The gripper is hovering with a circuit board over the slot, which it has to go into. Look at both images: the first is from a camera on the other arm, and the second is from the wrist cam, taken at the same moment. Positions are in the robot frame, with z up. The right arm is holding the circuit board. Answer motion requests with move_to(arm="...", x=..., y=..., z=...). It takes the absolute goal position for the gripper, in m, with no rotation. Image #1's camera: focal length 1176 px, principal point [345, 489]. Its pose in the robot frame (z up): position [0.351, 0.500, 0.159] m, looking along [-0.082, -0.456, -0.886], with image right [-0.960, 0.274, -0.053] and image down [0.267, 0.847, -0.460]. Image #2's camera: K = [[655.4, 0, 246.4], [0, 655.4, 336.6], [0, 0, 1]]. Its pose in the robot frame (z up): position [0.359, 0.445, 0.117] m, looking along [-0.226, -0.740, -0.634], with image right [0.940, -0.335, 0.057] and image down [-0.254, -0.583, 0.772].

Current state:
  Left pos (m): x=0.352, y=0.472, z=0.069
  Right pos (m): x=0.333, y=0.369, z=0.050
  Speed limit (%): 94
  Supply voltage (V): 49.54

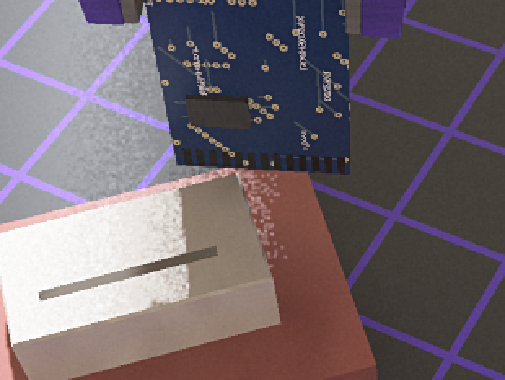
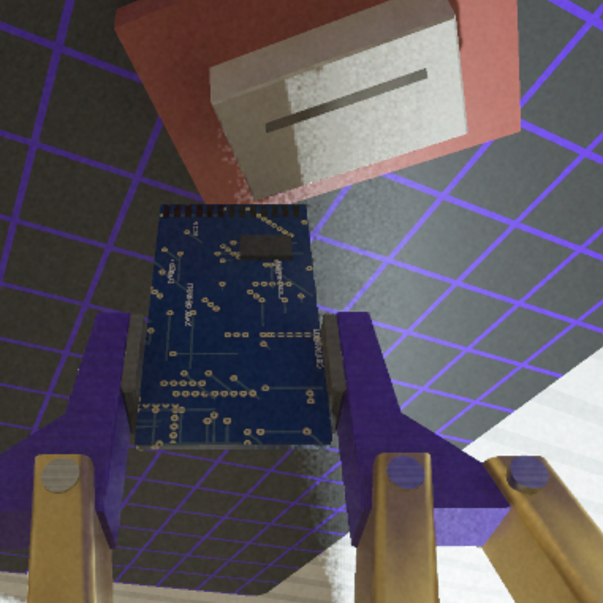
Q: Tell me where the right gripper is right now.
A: x=0.333, y=0.369, z=0.050
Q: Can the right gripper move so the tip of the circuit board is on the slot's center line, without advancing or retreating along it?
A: move_to(arm="right", x=0.358, y=0.382, z=0.050)
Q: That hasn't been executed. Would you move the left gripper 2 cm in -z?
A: move_to(arm="left", x=0.352, y=0.472, z=0.049)
